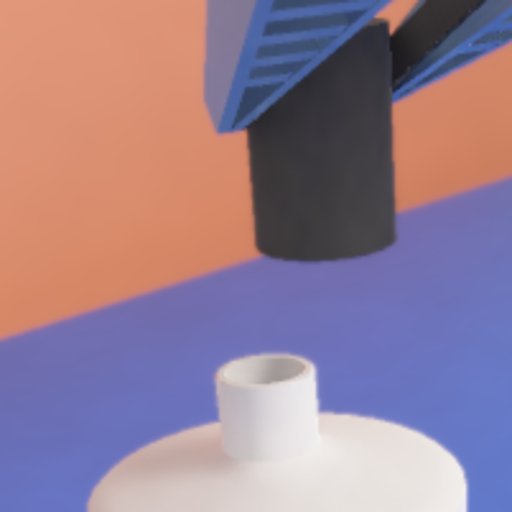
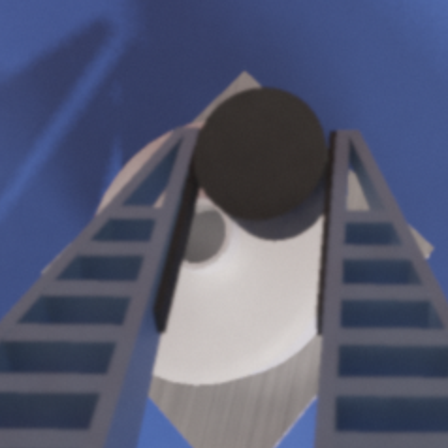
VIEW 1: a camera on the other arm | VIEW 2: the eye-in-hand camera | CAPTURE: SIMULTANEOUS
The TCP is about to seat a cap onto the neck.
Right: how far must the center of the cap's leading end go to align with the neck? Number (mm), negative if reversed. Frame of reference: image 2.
-15.0
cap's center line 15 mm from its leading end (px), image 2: (269, 167)
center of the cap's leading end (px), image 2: (278, 183)
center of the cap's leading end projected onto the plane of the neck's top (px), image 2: (284, 194)
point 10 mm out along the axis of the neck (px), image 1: (257, 291)
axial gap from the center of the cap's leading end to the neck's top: 11.7 mm
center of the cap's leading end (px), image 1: (325, 244)

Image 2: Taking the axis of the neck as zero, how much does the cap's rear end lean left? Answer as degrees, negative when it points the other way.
0
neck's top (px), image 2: (197, 233)

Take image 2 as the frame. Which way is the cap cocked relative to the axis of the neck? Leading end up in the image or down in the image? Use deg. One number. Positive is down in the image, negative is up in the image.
0

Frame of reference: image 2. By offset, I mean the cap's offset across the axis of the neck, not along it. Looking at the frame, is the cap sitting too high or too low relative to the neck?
Too high

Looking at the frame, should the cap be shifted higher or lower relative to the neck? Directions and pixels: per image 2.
Lower
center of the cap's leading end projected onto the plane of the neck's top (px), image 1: (331, 330)
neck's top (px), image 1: (264, 370)
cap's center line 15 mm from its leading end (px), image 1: (319, 125)
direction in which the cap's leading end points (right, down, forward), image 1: [0.08, 0.92, 0.37]
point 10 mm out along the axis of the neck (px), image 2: (186, 226)

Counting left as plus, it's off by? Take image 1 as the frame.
-8.9 mm

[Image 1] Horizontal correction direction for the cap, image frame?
left
